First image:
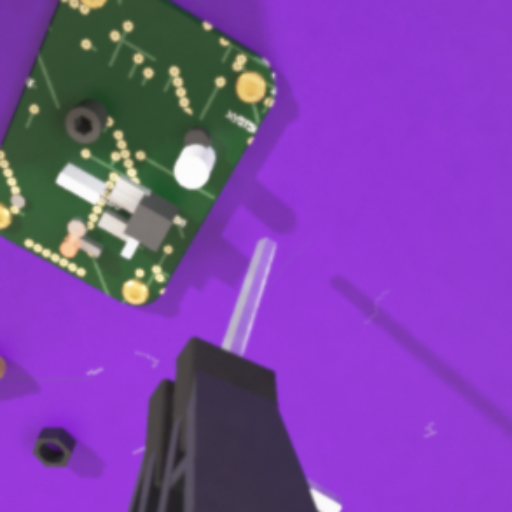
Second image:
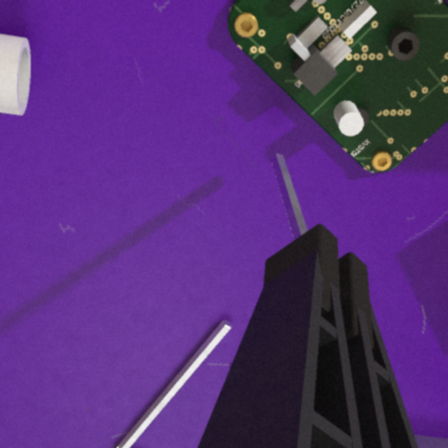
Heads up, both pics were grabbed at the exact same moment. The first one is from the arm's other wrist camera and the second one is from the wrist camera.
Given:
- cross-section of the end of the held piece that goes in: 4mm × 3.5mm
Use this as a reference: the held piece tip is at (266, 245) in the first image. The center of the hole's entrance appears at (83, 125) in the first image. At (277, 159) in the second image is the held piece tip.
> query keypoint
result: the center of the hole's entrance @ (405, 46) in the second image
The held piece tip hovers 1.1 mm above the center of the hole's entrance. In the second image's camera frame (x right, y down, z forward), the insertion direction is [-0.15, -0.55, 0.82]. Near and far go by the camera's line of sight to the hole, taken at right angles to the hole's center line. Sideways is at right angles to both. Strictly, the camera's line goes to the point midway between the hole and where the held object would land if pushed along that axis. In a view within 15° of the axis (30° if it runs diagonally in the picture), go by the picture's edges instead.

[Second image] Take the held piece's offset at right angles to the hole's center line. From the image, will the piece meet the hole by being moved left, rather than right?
No
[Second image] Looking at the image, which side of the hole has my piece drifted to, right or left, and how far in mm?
Left, 43.2 mm
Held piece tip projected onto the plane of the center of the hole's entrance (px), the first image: (267, 243)
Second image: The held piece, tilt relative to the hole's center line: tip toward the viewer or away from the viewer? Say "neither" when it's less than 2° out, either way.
neither
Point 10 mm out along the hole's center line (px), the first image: (68, 142)
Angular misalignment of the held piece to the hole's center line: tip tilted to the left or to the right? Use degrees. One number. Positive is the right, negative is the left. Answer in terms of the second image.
-1
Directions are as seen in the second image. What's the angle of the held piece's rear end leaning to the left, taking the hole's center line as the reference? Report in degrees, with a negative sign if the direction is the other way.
-1
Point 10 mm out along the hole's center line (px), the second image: (415, 58)
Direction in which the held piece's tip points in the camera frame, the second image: [-0.17, -0.54, 0.83]
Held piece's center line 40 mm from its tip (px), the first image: (235, 342)
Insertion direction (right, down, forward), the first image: [0.17, -0.57, 0.80]
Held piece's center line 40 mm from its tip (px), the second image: (299, 231)
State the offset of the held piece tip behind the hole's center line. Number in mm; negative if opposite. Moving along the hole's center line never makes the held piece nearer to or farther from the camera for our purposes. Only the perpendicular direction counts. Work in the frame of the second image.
10.6
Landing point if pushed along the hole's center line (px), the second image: (277, 157)
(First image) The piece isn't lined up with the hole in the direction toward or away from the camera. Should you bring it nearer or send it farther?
Nearer
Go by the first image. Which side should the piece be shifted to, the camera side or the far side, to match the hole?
The camera side, 3.1 mm.
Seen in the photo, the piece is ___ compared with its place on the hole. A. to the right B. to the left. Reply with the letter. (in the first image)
A
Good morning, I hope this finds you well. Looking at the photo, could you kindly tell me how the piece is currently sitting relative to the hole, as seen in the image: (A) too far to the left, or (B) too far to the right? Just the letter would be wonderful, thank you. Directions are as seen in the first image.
B
